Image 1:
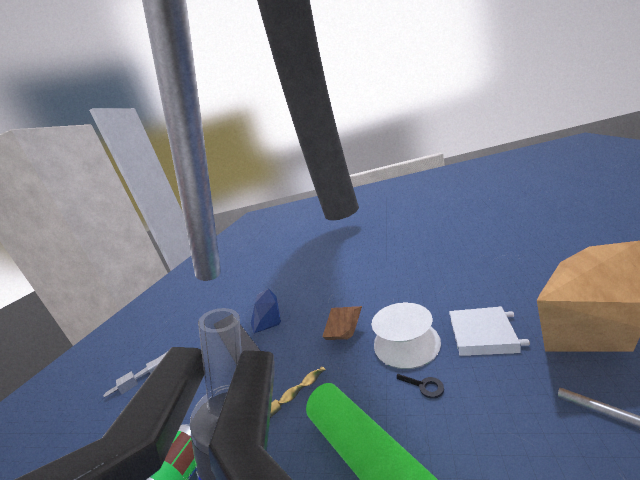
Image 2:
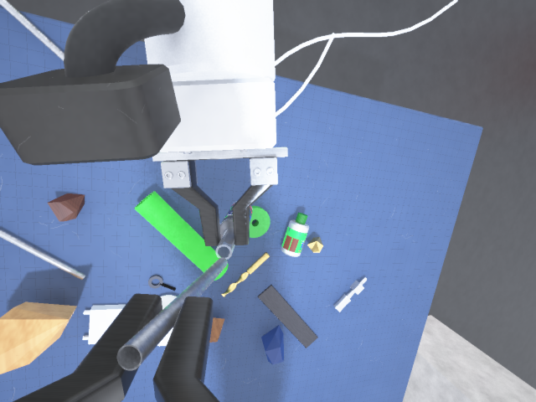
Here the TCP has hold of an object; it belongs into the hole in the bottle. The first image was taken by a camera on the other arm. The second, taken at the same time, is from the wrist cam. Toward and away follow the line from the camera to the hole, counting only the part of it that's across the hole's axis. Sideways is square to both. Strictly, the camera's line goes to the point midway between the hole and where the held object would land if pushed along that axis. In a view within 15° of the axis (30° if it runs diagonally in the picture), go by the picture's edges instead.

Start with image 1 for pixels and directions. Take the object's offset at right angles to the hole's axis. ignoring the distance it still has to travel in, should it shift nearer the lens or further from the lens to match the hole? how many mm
nearer the lens, 1 mm

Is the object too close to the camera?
No.

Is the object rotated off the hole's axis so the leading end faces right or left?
right

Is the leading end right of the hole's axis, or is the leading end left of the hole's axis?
left

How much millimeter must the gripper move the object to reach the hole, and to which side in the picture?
2 mm to the right

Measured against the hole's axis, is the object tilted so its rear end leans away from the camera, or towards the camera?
towards

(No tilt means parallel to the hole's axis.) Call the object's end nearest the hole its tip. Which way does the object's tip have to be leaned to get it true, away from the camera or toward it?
Toward
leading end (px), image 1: (208, 272)
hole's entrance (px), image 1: (219, 319)
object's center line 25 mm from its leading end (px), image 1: (193, 183)
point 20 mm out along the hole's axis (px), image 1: (213, 253)
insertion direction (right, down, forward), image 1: [-0.05, 0.93, 0.37]
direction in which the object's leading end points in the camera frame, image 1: [-0.09, 0.82, 0.57]
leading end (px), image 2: (222, 262)
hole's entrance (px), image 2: (223, 252)
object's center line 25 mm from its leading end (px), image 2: (209, 275)
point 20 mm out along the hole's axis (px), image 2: (217, 267)
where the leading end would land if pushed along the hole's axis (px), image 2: (226, 252)
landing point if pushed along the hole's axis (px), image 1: (212, 319)

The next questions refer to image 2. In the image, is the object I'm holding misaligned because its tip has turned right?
Yes

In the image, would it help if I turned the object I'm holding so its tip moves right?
No
